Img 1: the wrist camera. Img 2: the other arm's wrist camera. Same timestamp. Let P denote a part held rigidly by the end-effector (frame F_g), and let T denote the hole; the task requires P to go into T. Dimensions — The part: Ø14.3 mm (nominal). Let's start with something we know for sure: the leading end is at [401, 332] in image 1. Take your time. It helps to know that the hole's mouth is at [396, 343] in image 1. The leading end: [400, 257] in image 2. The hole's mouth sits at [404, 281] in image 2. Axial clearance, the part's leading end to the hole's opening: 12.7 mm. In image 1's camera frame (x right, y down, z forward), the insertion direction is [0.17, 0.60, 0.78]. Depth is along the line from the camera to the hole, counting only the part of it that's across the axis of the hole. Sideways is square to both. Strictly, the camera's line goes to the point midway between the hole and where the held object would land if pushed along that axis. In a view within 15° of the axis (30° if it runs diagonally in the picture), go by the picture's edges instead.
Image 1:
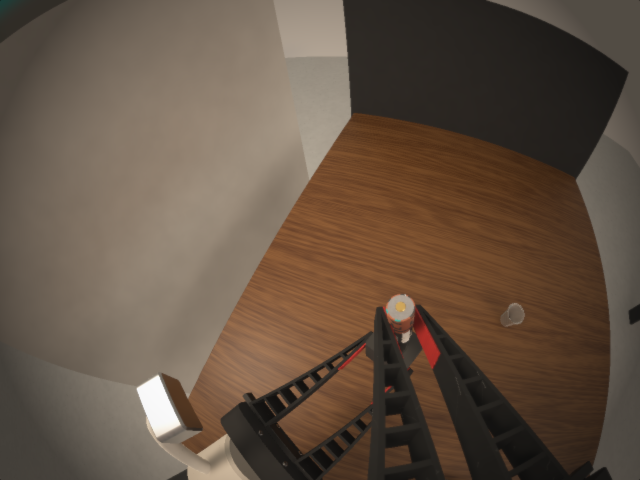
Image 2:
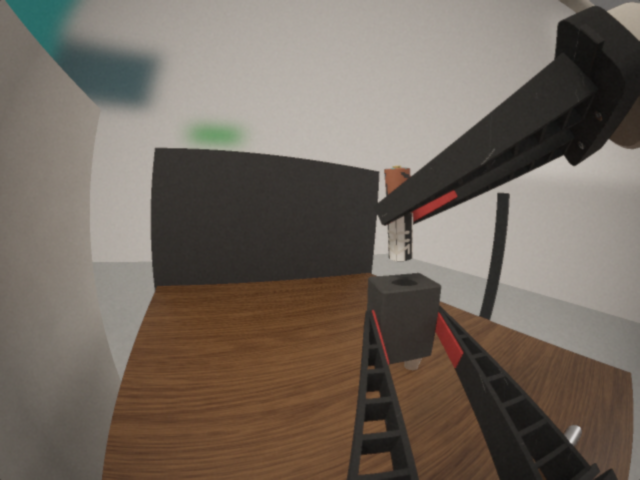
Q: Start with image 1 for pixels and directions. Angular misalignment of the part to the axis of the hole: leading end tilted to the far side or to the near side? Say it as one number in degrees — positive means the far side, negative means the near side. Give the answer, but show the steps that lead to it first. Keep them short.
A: If it were straight, the part would be seen about 17° from end-on
It's seen about 14° from end-on
Its back end leans 17 - 14 = 3° to the near side, so its leading end points to the far side
Final answer: 3
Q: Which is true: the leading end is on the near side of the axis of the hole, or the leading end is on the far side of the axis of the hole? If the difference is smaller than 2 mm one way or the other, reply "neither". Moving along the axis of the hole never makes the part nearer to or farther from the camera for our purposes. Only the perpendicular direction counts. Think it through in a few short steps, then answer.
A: Image 1: leading end at [401, 332], hole at [396, 343]
Image 2: leading end at [400, 257], hole at [404, 281]
Let g be the gap along the axis, d the offset away from image 1's camera, and s the offset to the right in image 1
s ≈ 0.1 mm
In image 1 it looks 7.7 mm out along the axis: 0.25 g + 0.97 d = 7.7
In image 2 it looks 13.3 mm out along the axis: 0.95 g + 0.23 d + 0.19 s = 13.3
Solving: g = 12.9 mm, d = 4.6 mm
Final answer: Far side
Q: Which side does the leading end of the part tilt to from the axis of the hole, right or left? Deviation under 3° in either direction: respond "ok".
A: Right
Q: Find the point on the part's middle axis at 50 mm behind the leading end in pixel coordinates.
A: [400, 307]
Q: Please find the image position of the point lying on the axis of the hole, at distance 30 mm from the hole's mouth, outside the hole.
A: [401, 332]
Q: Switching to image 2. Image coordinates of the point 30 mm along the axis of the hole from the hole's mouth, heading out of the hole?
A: [406, 228]
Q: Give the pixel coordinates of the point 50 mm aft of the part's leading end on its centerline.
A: [397, 168]
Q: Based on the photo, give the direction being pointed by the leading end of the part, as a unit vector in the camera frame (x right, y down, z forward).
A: [0.10, 0.97, 0.24]
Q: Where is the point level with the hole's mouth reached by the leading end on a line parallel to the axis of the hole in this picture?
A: [399, 279]
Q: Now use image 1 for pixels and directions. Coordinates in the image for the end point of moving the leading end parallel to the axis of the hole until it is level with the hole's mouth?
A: [399, 337]
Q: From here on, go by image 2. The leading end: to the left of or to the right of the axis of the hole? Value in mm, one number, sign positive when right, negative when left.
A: -2.9
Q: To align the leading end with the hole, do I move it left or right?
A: Right
